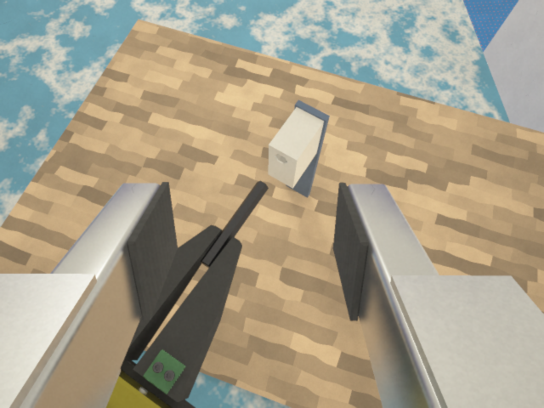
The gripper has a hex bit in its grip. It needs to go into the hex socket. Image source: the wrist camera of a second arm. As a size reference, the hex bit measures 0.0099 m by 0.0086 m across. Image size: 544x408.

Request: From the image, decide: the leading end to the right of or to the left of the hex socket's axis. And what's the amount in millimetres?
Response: 0 mm
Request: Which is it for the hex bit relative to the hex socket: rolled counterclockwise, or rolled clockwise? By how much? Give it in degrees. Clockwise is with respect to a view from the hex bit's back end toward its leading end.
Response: Can't tell exactly from this view: somewhere between 19.0° clockwise and 16.0° counterclockwise. A closer look or another angle would help.
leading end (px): [263, 184]
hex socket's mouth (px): [281, 159]
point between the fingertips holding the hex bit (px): [227, 234]
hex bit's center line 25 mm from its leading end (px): [244, 211]
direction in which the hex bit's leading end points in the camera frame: [0.53, -0.78, 0.34]
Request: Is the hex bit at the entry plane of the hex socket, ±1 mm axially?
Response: no
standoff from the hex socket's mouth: 25 mm
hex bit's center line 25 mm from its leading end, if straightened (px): [244, 211]
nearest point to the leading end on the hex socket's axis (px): [263, 184]
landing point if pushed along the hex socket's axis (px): [281, 159]
